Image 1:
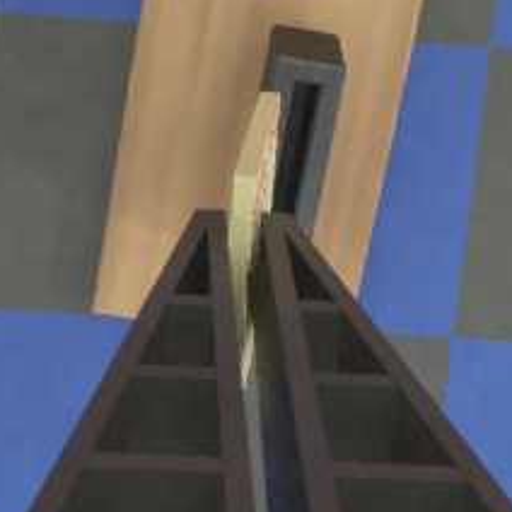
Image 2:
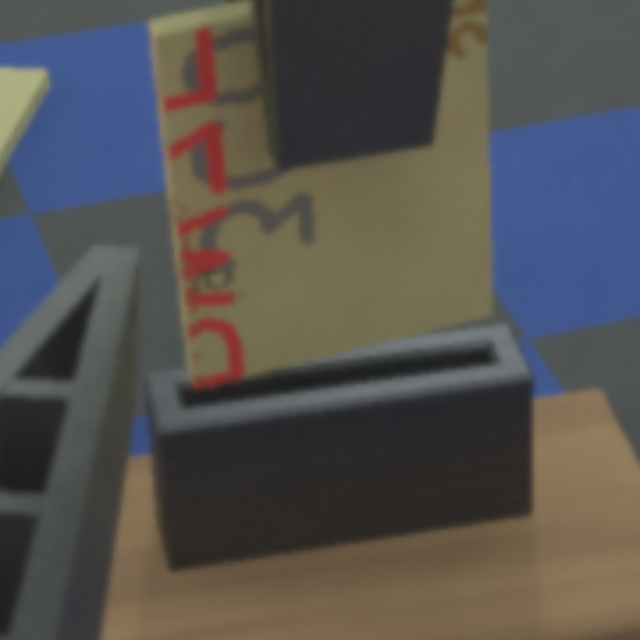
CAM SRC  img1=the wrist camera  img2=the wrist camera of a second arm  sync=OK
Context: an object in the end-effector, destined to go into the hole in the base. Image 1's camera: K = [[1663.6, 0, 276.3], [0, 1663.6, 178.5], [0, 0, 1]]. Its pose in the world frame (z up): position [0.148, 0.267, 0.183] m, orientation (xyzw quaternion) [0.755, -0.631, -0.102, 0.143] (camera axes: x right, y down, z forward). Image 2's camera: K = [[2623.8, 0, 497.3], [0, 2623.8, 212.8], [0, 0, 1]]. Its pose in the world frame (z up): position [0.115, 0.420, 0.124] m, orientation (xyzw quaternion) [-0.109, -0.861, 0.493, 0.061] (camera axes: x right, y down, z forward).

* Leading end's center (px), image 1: x=262, y=197
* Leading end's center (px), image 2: x=342, y=345
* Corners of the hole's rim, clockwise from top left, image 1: x=294, y=82, x=319, y=87, x=278, y=290, x=254, y=286
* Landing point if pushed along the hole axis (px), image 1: x=261, y=183
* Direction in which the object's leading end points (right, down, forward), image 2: [0.02, 0.80, 0.60]
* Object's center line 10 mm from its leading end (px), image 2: x=335, y=242
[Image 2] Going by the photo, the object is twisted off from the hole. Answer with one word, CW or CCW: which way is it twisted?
CCW
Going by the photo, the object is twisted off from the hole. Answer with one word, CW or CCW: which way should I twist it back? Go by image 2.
CW
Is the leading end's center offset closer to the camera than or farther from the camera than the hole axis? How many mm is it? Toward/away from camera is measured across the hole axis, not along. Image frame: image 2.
3 mm closer
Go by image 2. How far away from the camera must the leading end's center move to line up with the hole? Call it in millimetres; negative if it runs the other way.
3
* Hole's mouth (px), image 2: x=339, y=373
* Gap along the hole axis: 4 mm
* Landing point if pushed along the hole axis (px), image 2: x=344, y=393
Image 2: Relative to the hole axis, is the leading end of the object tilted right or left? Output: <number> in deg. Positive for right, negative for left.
1
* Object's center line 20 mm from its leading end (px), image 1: x=246, y=258
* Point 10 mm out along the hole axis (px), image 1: x=289, y=221
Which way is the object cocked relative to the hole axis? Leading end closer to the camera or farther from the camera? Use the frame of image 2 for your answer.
Farther
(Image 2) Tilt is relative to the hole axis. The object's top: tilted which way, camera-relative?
Toward the camera.
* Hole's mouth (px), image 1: x=286, y=188
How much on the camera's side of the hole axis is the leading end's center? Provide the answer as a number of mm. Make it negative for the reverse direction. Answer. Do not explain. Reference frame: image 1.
1
